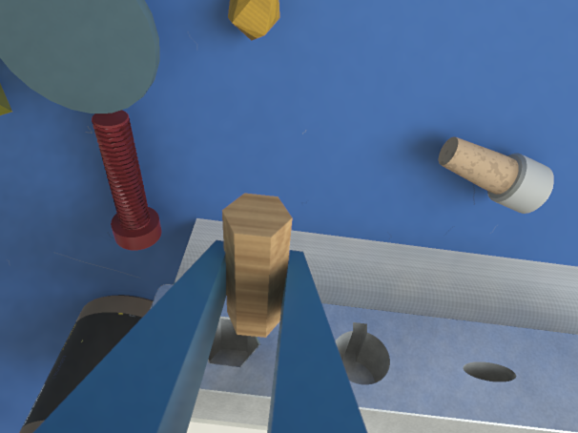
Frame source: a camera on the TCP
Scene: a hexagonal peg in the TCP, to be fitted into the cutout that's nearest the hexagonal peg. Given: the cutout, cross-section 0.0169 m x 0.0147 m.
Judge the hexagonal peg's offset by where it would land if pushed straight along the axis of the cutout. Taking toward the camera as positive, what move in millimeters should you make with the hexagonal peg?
-0.7 mm
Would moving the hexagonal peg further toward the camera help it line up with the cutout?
No
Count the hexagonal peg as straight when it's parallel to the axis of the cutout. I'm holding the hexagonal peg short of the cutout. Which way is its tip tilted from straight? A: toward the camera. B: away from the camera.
A
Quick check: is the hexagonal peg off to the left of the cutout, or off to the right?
It's off to the right.
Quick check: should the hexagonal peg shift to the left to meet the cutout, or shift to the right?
It should shift to the left.
